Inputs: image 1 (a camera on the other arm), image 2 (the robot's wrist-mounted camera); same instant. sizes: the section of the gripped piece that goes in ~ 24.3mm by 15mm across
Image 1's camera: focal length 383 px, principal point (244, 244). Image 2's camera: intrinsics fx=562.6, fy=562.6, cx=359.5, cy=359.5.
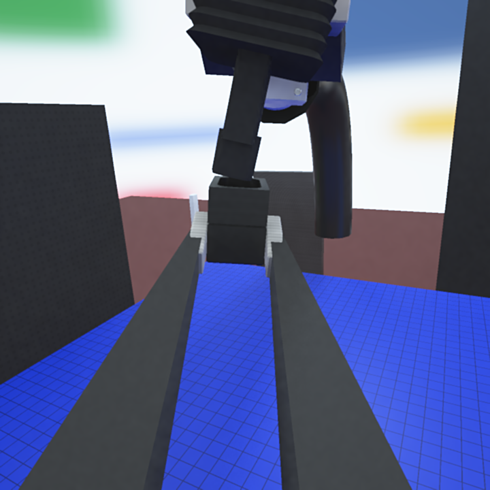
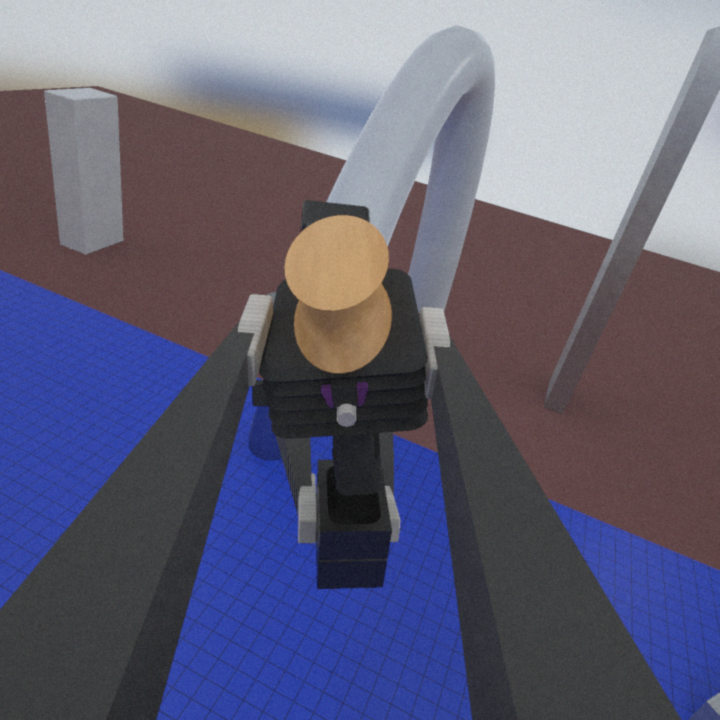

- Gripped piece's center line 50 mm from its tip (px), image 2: (346, 346)
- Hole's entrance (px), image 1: (239, 182)
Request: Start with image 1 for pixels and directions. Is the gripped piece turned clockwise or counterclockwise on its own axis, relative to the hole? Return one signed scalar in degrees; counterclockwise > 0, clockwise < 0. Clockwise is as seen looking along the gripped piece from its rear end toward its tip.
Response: -4
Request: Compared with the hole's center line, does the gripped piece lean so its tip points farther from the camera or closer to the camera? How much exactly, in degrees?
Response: Closer, 1 degree
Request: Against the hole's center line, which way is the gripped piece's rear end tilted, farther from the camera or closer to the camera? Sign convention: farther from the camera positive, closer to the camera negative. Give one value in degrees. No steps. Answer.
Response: 1
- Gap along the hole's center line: 4 mm
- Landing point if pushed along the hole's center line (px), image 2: (358, 477)
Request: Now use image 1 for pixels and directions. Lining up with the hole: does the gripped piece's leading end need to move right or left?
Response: Right
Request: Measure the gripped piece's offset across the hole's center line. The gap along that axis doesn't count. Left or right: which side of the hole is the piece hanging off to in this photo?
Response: left
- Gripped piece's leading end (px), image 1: (233, 174)
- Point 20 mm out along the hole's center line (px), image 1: (242, 130)
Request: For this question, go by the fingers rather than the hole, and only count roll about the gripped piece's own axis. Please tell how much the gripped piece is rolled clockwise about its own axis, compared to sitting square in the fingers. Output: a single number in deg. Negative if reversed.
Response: -2
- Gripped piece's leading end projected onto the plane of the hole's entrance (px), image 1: (232, 184)
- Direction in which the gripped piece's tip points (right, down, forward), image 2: [0.07, 0.82, 0.57]
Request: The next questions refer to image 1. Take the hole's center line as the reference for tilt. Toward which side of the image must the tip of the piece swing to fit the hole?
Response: Right
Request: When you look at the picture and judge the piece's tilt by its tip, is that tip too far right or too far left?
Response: The tip is too far left.
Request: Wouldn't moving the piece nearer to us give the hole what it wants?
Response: No
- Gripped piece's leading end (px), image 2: (359, 468)
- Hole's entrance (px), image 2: (352, 492)
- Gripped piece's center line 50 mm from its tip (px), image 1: (262, 31)
